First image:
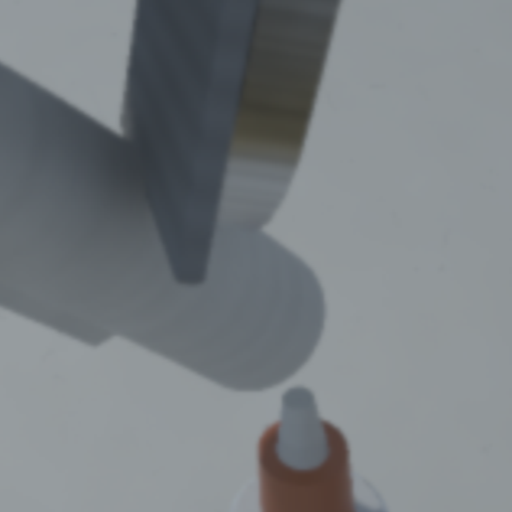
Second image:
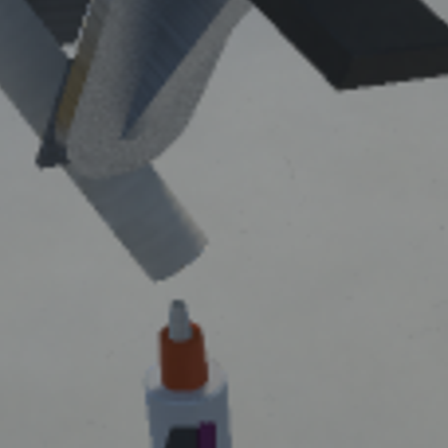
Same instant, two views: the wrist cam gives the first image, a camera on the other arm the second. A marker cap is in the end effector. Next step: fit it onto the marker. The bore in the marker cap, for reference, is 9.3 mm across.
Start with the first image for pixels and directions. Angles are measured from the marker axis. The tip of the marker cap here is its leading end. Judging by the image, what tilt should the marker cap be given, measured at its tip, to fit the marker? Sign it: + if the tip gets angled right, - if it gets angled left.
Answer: -25°

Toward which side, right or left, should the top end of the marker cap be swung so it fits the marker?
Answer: right

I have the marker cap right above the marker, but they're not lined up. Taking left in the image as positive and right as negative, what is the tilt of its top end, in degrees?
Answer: 25°

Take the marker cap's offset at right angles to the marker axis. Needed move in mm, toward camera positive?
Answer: 2.5 mm

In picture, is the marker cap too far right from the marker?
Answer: No

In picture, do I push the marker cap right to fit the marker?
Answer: Yes

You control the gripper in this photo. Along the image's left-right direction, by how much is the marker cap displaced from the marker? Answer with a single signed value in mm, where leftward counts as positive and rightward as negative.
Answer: +2.6 mm

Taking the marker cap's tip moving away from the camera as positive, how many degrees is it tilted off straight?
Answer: 24°

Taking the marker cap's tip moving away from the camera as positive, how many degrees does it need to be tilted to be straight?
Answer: -24°
